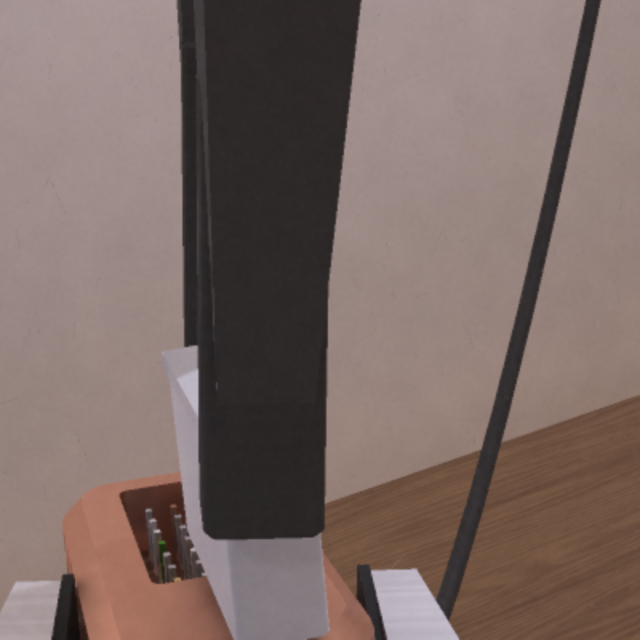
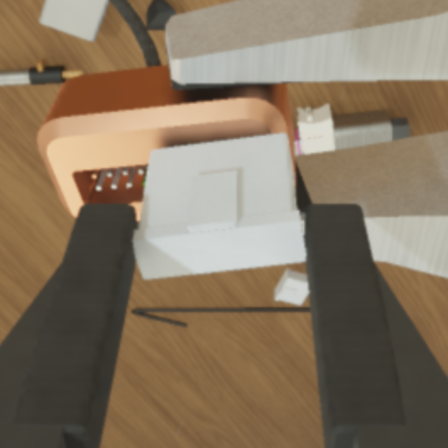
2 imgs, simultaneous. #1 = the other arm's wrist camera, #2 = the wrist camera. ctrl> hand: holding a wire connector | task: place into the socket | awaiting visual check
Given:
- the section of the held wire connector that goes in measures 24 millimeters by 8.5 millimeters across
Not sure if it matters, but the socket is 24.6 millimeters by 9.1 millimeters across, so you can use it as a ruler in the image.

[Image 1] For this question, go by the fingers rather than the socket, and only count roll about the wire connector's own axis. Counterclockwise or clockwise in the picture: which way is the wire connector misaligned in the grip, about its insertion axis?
counterclockwise

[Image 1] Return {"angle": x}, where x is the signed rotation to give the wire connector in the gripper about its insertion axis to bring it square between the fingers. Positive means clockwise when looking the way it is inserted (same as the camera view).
{"angle": 9}

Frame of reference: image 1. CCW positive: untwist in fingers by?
-9°

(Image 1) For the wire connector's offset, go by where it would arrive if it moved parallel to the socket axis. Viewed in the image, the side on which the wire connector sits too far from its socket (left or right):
Right

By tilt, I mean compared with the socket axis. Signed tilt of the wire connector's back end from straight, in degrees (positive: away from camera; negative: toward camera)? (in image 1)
-3°

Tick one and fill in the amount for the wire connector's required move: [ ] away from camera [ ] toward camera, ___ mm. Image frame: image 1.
Away from camera, 15.0 mm
